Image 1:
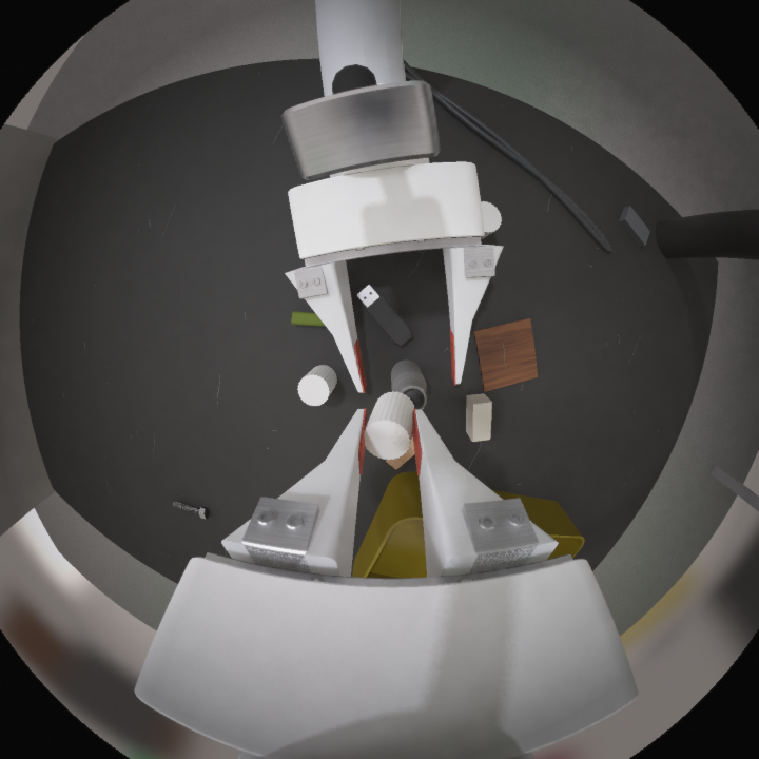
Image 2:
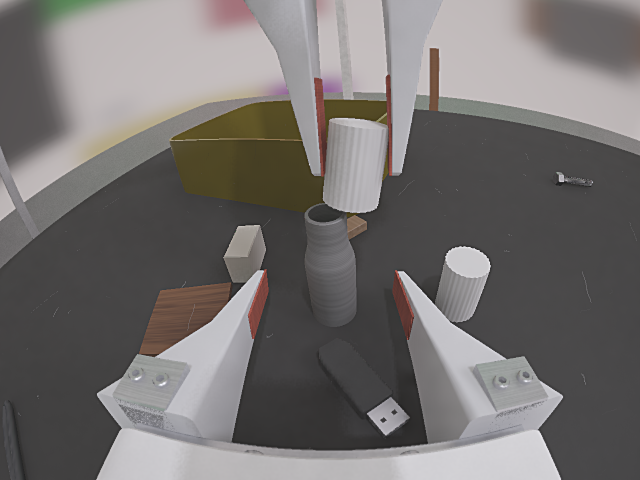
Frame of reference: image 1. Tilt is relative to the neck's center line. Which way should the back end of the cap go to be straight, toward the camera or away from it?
Toward the camera, by 5°.

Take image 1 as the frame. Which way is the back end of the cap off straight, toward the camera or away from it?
Away from the camera, by 5°.

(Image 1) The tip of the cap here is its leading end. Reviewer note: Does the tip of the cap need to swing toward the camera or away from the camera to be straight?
The tip needs to swing 5° away from the camera.

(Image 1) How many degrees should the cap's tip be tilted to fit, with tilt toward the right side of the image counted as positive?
-10°

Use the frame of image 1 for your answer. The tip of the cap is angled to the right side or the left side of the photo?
It is angled to the right side.

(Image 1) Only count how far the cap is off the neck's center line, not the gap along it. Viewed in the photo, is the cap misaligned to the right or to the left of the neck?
Left

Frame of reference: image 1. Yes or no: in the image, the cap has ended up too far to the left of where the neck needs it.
Yes

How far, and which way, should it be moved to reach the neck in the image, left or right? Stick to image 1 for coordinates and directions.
10.5 mm right

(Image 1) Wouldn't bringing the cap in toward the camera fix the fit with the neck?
Yes
